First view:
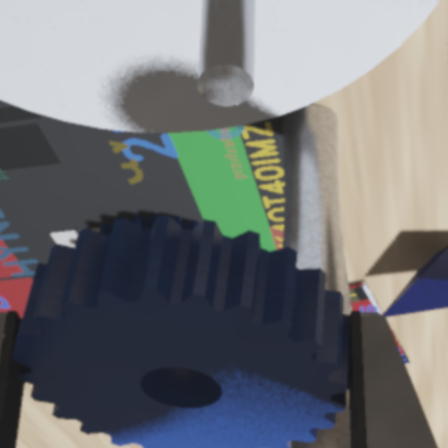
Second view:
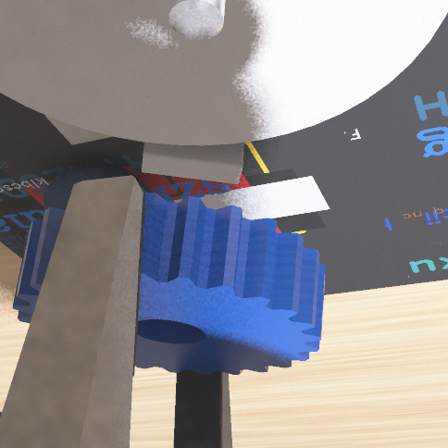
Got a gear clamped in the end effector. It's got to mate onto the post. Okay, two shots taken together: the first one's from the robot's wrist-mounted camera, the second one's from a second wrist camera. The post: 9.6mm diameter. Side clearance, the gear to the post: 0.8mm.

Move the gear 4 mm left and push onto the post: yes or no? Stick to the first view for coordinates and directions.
No. That move goes the wrong way. Tilt the gear's back end 5° right and 3° to the far side, pivoting on its leading end. Move the gear 4 mm right. Then push it straight on.
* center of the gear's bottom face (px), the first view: (191, 320)
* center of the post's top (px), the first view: (225, 90)
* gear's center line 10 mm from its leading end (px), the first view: (182, 380)
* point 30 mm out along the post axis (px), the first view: (220, 237)
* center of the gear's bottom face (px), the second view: (177, 262)
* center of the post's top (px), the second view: (195, 25)
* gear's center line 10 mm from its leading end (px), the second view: (169, 323)
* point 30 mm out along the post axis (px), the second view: (183, 168)
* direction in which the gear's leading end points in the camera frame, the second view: [0.09, -0.93, 0.36]
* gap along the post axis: 45 mm
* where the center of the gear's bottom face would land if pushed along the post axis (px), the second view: (196, 40)
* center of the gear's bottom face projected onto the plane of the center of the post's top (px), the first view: (204, 87)
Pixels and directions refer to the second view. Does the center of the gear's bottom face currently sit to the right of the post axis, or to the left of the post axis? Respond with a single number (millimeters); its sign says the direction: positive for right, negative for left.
0
